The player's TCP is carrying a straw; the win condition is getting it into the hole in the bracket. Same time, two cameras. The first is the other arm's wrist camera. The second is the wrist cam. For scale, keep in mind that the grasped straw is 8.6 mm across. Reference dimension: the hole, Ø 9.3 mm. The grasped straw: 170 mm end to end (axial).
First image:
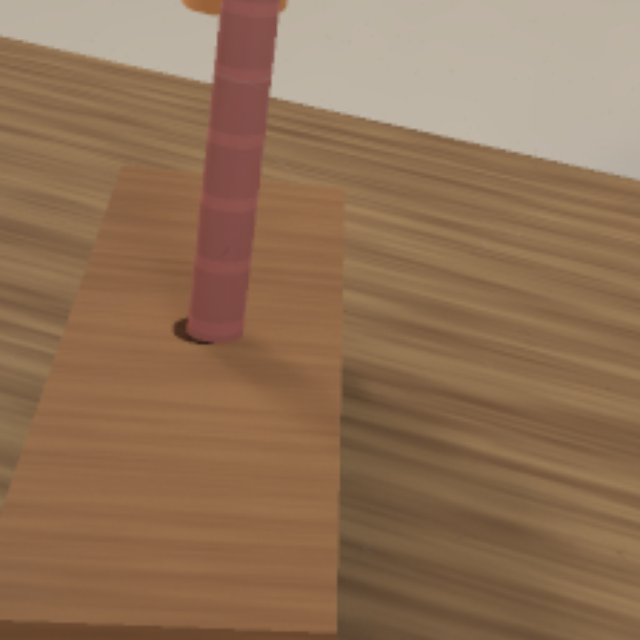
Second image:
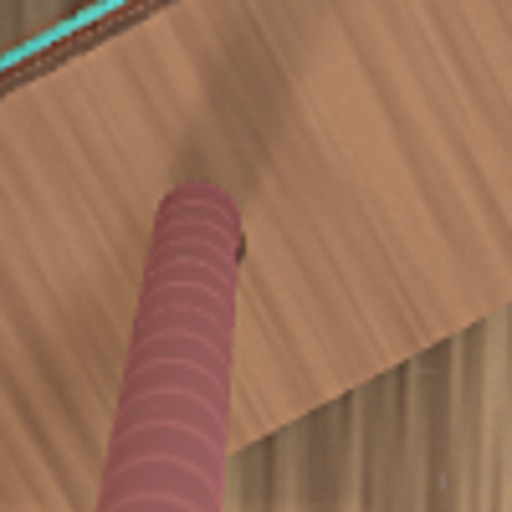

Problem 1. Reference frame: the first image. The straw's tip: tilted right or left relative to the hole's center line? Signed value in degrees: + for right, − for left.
0
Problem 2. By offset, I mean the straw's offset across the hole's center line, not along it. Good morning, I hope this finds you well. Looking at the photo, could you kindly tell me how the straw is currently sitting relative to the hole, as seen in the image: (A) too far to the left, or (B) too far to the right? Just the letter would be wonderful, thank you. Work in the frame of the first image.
B
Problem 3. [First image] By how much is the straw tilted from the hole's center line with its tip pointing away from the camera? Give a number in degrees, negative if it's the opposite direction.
-5
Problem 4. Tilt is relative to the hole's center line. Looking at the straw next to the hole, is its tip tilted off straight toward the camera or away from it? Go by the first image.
Its tip is tilted off toward the camera.
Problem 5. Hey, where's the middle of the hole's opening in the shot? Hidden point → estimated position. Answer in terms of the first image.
[202, 329]
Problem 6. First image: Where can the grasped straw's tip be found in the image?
[215, 331]
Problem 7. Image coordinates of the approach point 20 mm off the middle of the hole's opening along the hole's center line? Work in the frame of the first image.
[214, 216]
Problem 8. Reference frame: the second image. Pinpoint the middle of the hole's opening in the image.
[197, 245]
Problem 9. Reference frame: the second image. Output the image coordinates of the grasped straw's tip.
[197, 223]
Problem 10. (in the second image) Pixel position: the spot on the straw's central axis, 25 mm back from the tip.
[191, 270]
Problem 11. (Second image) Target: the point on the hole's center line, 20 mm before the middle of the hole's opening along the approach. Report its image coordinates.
[207, 275]
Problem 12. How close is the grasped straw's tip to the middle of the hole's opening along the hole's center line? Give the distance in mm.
0.6 mm
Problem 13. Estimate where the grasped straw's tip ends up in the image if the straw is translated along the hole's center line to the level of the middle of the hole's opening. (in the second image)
[197, 223]
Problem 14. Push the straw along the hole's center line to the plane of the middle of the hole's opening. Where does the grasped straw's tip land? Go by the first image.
[214, 334]
